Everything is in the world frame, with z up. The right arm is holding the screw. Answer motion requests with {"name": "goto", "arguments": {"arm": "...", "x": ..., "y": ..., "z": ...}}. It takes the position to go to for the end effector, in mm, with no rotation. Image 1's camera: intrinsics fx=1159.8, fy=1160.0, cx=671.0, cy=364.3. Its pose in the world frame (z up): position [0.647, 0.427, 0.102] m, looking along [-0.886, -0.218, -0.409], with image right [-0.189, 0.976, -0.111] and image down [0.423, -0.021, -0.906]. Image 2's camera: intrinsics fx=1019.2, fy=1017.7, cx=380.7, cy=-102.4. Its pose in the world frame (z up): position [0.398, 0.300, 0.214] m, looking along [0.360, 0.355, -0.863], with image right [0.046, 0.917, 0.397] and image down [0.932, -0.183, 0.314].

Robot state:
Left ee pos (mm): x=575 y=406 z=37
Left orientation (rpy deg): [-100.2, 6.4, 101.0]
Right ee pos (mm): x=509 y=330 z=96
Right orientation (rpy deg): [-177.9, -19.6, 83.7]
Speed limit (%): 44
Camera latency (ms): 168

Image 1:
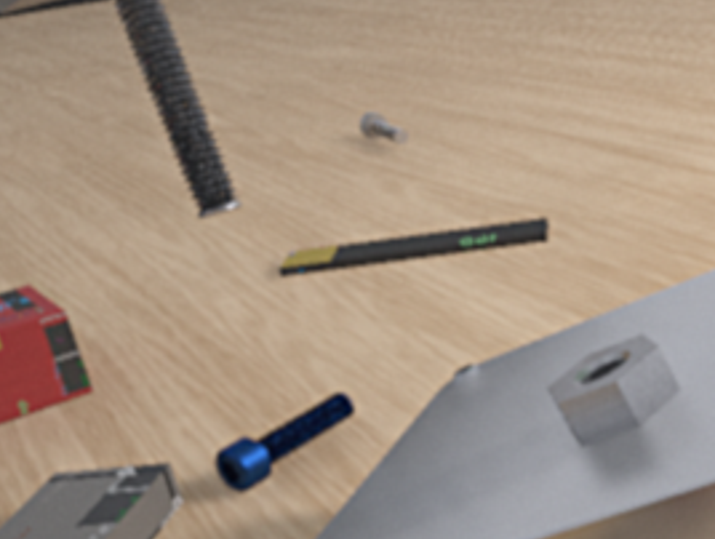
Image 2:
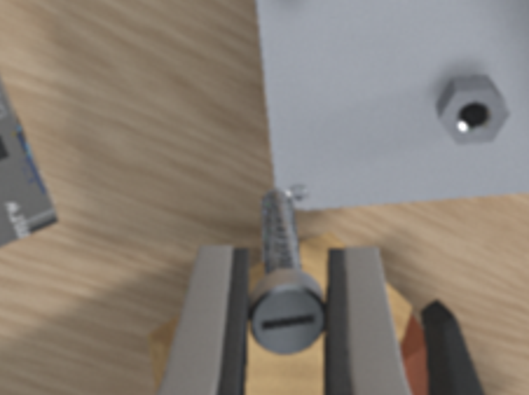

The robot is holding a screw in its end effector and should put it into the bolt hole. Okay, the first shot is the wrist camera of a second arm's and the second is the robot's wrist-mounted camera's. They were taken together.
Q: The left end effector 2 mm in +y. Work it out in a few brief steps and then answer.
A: Now at x=575 y=406 z=37
Move by x=0 y=2 z=0
x: 575 + 0 = 575
y: 406 + 2 = 408
z: 37 + 0 = 37
=> {"name": "goto", "arguments": {"arm": "left", "x": 575, "y": 408, "z": 37}}
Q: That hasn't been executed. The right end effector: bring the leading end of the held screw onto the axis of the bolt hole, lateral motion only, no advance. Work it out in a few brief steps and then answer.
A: Now at x=509 y=330 z=96
Move by x=9 y=39 z=14
x: 509 + 9 = 518
y: 330 + 39 = 369
z: 96 + 14 = 110
=> {"name": "goto", "arguments": {"arm": "right", "x": 518, "y": 369, "z": 110}}
